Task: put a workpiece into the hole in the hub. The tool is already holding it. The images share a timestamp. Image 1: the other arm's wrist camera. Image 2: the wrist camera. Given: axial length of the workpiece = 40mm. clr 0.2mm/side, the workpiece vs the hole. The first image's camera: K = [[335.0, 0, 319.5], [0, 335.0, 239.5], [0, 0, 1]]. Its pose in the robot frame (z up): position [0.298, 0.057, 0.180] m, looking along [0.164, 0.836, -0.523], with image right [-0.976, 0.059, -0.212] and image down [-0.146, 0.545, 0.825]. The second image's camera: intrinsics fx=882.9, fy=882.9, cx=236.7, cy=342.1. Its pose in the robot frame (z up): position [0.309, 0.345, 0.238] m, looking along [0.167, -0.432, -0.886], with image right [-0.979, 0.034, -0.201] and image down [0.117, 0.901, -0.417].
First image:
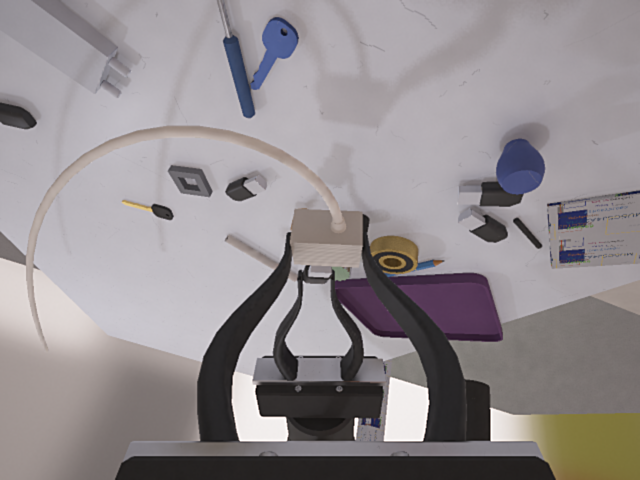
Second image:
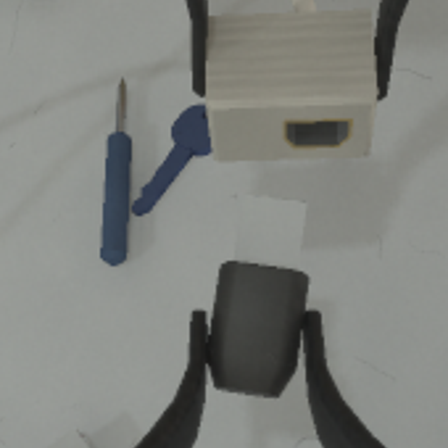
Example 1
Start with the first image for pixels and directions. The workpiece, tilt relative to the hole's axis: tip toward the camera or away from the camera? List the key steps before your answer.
Tip at (321, 266)
30 mm back along its center line: (315, 275)
If it were straight, that would be at (322, 286)
The difference has a component of 10.5 px away from the camera
At about 1.31 px/mm, that's 10.5 / 1.31 = 8.0 mm
Its back end leans asin(8.0 / 30) = 15° that way, so its tip points toward the camera
Answer: Toward

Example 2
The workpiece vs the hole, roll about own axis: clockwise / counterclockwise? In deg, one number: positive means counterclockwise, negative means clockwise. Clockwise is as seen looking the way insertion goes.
-3

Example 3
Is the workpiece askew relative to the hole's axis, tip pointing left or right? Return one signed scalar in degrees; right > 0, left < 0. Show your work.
Tip at (321, 266)
30 mm back along its center line: (315, 275)
If it were straight, that would be at (322, 286)
The difference has a component of 6.4 px left
At about 1.43 px/mm, that's 6.4 / 1.43 = 4.5 mm
Its back end leans asin(4.5 / 30) = 9° that way, so its tip points right
Answer: 9
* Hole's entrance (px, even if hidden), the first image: (337, 250)
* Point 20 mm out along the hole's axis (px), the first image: (336, 266)
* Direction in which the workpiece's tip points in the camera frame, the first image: [0.12, -0.28, -0.95]
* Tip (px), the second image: (275, 203)
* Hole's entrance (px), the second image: (317, 134)
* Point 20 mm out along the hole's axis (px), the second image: (320, 212)
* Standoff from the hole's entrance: 18.3 mm
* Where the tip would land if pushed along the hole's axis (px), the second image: (273, 132)
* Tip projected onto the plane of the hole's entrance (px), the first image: (320, 251)
